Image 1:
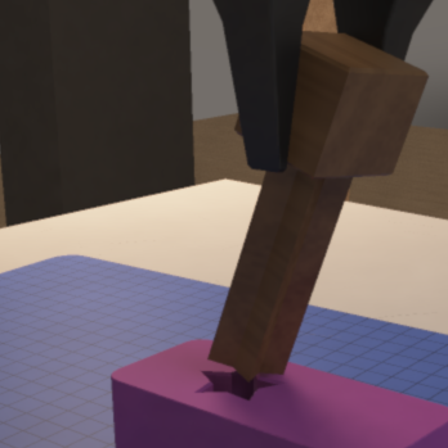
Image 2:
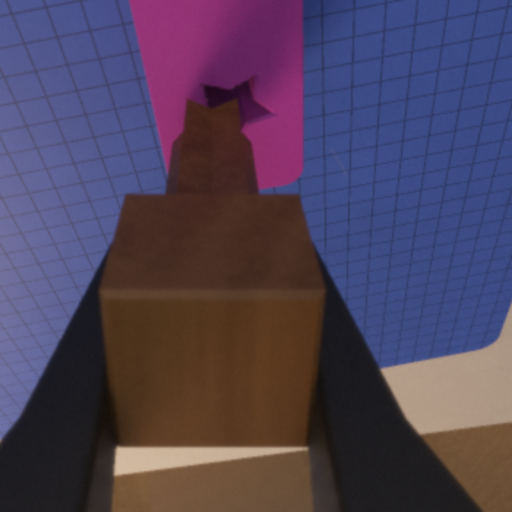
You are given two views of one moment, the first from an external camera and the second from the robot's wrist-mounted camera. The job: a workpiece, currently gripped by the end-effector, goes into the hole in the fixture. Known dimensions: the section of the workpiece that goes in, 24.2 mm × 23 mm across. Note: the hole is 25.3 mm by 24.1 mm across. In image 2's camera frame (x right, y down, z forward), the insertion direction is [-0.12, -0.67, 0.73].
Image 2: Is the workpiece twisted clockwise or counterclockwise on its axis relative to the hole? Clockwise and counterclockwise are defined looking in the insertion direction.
clockwise
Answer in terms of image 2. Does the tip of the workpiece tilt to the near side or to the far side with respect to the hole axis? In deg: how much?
far side, 18 degrees
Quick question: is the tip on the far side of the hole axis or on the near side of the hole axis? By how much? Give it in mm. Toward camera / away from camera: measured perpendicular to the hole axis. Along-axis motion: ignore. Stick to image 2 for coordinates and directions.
far side, 2.4 mm
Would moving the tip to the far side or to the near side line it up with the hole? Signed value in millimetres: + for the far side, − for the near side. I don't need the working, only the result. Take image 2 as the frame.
-2.4
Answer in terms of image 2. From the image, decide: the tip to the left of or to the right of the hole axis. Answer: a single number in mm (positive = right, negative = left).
-7.2
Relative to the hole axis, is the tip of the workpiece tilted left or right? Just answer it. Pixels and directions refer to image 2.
right
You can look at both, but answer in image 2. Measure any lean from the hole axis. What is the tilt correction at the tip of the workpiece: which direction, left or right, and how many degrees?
Left, 4°
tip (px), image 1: x=244, y=360
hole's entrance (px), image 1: x=237, y=382
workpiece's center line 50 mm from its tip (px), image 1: x=292, y=214
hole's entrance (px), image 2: x=231, y=110
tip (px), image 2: x=212, y=130
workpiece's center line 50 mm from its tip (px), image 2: x=212, y=215
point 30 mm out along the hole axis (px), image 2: x=249, y=179
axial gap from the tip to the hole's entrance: 4.1 mm
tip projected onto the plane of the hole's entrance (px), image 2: x=210, y=121
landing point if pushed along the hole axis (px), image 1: x=244, y=373
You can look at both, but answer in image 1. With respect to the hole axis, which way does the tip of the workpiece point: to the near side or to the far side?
far side
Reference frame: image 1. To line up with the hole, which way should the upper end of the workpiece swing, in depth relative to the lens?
Away from the lens
